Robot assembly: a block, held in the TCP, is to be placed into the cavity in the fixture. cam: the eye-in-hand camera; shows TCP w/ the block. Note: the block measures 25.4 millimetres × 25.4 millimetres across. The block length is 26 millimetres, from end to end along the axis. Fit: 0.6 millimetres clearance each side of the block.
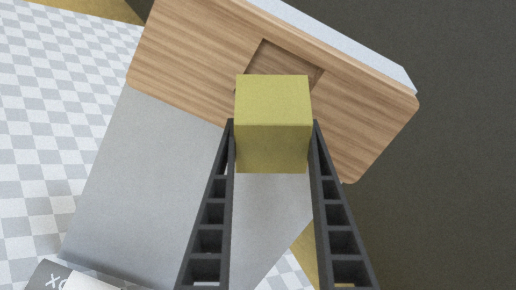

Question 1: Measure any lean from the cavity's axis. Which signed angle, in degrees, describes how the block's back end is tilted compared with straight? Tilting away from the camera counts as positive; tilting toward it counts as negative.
+13°

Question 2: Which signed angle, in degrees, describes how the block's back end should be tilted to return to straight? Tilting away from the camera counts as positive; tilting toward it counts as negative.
-13°

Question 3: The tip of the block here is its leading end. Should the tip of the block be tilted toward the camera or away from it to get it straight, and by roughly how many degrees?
Away from the camera, 13°

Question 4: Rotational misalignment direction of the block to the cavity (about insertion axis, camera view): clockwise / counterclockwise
counterclockwise

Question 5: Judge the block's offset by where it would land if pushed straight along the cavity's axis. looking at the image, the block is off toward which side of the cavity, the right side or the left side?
the left side

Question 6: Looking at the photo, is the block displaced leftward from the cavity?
Yes

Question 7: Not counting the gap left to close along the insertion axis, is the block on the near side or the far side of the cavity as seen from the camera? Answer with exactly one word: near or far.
far
